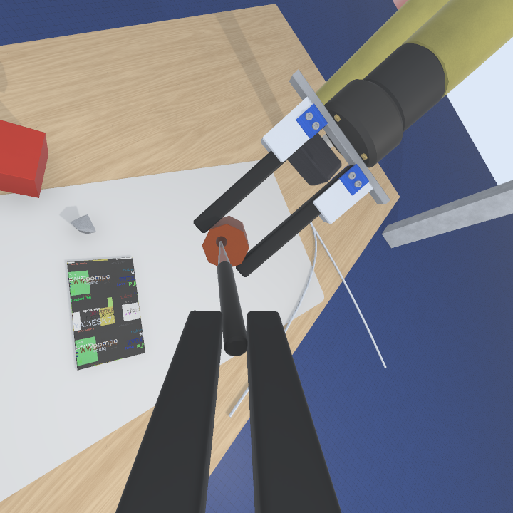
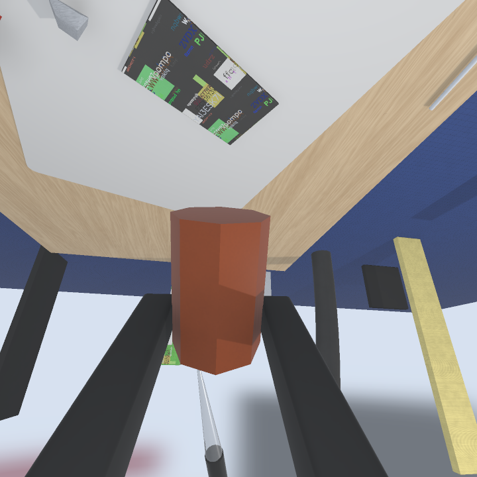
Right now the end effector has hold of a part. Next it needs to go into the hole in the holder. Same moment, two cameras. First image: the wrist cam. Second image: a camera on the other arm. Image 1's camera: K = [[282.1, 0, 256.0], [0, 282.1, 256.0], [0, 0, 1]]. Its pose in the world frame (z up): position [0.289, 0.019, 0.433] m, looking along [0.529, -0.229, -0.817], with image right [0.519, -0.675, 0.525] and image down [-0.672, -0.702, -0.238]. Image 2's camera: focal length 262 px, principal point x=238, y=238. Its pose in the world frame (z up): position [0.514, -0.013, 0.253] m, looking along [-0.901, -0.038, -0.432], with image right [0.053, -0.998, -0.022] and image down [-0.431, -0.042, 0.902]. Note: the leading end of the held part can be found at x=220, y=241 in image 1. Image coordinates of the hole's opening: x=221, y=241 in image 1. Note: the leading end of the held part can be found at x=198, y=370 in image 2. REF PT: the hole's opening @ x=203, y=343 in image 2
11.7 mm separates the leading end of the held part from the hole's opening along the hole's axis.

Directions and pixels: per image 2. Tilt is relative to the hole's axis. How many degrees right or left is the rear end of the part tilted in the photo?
9.2° right.
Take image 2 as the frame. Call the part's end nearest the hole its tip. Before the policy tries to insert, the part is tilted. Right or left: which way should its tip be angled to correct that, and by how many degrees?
Right, 9.2 degrees
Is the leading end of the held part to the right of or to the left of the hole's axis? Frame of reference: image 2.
left
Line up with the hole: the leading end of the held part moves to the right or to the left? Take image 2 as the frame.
right
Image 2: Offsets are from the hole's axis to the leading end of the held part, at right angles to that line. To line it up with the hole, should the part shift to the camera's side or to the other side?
the other side
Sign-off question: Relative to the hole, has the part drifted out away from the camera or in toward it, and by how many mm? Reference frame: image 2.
In toward the camera, 1.6 mm
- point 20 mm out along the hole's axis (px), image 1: x=219, y=247
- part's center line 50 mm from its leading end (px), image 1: x=224, y=270
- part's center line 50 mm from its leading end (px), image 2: x=214, y=458
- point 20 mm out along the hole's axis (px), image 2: x=203, y=383
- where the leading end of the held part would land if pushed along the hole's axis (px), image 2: x=199, y=346
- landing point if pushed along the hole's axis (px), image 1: x=221, y=238
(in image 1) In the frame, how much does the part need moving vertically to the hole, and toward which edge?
2.5 mm, toward the bottom edge
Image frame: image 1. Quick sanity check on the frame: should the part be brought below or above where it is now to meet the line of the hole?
Below
